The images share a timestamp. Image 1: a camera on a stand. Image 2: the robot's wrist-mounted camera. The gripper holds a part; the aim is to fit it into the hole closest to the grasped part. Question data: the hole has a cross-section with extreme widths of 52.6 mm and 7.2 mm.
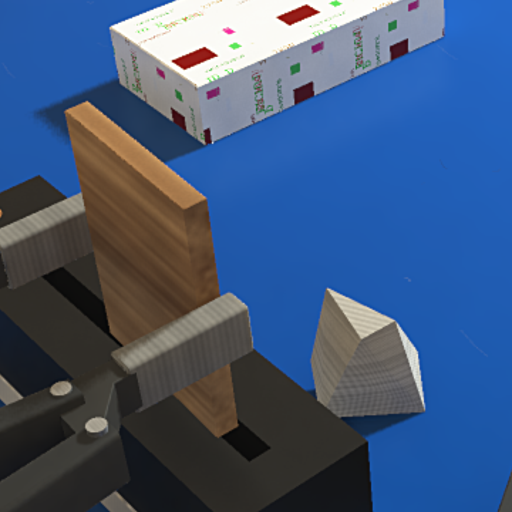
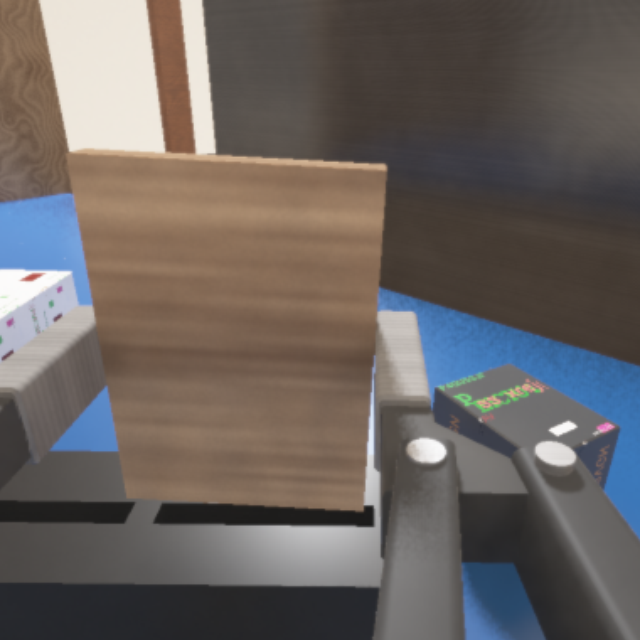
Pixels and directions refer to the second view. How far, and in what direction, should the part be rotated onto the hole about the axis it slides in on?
1.6 degrees counterclockwise

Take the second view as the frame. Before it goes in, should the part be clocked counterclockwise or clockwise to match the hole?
counterclockwise

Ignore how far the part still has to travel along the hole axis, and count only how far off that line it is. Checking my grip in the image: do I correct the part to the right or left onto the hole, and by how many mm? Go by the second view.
Right, 3.7 mm

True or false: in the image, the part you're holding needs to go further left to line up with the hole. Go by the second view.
False

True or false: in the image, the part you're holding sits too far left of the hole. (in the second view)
True

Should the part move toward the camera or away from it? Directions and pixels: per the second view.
away

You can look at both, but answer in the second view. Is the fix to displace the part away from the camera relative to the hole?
Yes

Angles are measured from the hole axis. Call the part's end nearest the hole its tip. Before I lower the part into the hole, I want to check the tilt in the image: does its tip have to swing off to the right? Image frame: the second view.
Yes

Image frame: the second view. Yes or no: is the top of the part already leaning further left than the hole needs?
no

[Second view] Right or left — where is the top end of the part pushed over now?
It is pushed over to the right.
